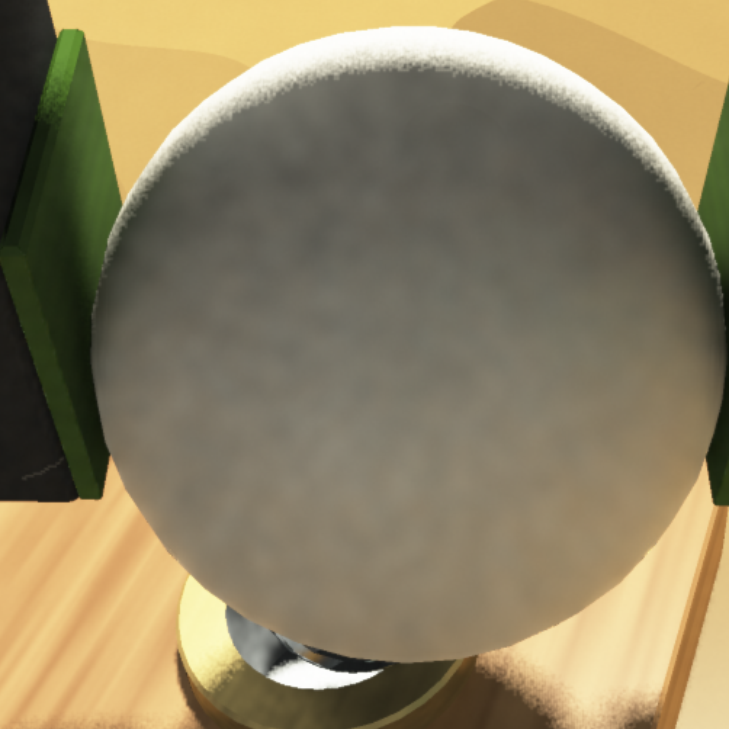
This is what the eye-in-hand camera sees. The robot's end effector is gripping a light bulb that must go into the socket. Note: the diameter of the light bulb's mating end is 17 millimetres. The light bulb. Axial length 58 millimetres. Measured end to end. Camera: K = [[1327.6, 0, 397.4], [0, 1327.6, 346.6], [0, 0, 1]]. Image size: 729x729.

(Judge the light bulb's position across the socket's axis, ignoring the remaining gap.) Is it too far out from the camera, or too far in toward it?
Too far in toward the camera, 1 mm.
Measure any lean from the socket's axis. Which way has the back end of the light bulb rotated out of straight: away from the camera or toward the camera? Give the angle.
Toward the camera, 17°
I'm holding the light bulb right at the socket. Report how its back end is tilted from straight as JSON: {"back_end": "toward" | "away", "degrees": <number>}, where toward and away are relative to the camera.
{"back_end": "toward", "degrees": 17}
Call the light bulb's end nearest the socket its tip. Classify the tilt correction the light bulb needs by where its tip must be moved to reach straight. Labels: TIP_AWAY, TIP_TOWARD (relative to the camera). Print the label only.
TIP_TOWARD
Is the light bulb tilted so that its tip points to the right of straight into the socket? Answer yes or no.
no
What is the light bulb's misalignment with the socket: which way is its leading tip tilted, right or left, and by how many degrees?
Left, 9 degrees
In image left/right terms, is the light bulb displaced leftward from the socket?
No
